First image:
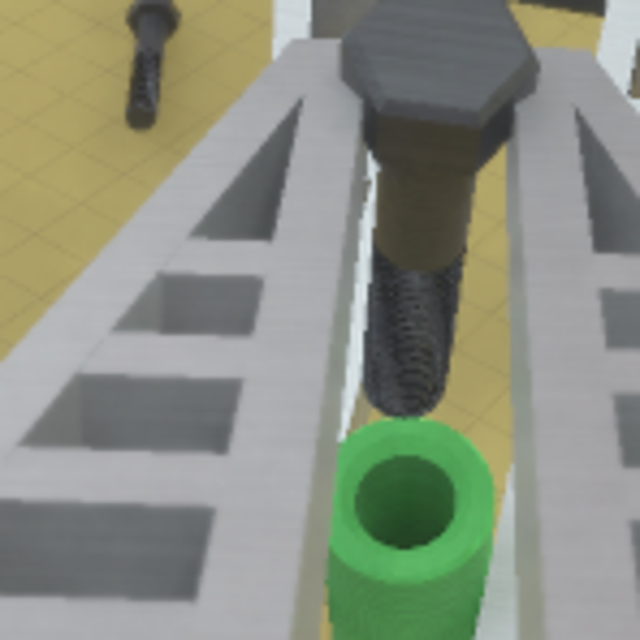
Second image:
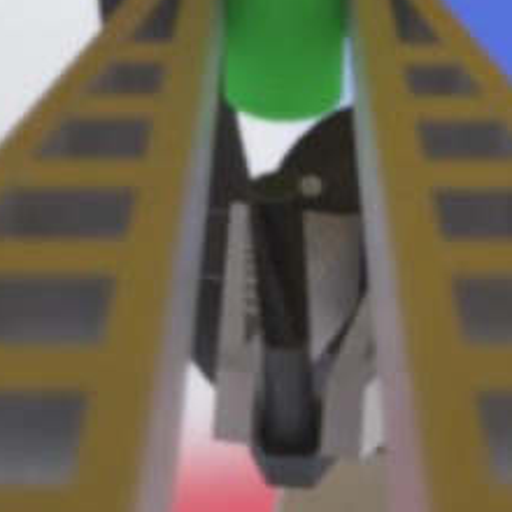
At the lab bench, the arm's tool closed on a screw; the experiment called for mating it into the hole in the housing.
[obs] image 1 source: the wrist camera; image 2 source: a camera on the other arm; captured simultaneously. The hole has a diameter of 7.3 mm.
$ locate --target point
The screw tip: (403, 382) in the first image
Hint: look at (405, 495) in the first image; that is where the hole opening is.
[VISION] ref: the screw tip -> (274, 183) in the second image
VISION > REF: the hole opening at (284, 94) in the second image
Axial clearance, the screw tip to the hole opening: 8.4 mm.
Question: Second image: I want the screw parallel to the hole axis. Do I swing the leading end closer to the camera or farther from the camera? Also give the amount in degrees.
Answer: closer, 1°

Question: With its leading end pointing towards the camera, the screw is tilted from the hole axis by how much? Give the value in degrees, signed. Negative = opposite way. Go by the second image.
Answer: -1

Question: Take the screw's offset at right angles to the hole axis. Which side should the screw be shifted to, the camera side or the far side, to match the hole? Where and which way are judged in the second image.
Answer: The far side, 4.4 mm.

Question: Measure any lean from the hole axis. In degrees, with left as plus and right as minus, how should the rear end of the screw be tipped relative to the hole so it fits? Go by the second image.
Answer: +4°

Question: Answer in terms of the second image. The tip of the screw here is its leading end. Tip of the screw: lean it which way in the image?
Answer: Right
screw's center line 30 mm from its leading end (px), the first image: (431, 137)
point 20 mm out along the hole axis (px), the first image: (400, 360)
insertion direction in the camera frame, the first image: [-0.01, 0.60, 0.80]
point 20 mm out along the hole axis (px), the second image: (283, 247)
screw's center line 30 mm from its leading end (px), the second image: (290, 402)
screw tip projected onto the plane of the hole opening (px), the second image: (274, 115)
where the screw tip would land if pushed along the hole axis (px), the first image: (405, 437)

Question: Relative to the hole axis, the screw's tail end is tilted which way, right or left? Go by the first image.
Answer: right

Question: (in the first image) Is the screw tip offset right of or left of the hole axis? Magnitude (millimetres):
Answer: right, 0.2 mm
